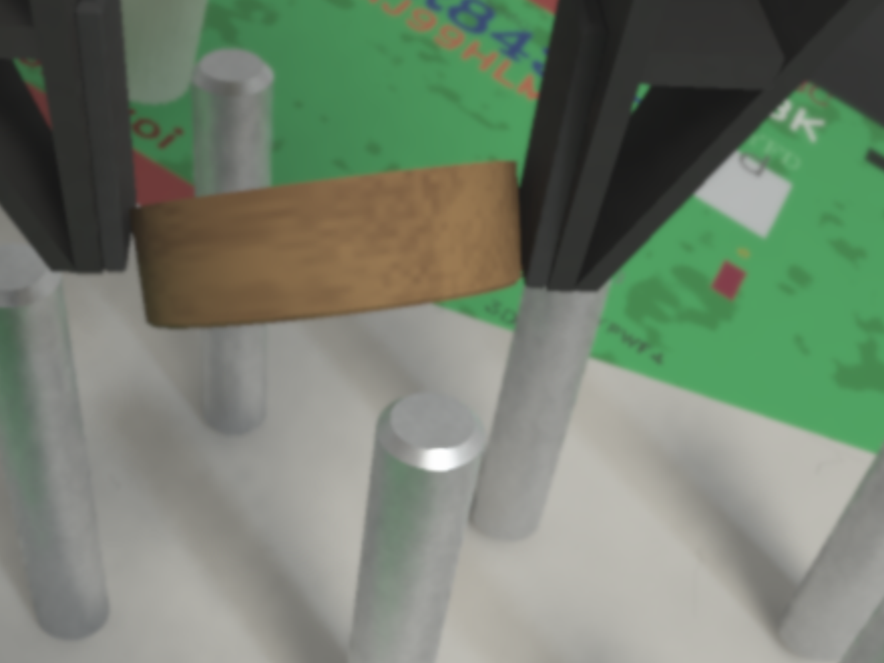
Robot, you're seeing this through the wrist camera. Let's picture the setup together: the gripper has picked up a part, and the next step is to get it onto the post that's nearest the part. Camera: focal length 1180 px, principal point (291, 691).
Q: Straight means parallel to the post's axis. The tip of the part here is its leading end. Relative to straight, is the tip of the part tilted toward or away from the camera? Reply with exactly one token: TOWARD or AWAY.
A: TOWARD
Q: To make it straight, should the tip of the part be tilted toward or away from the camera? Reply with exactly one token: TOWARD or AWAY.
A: AWAY
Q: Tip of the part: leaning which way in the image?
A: Right
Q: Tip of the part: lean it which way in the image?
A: Left
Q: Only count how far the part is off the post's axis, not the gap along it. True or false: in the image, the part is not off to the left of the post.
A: False
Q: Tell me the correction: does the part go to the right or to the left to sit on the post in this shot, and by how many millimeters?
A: To the right, 8.0 millimeters
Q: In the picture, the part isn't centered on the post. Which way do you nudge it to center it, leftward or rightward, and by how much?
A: Rightward, 8.0 mm
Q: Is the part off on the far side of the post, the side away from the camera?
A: No
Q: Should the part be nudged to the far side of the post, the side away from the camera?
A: Yes
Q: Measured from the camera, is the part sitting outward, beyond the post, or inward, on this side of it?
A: Inward
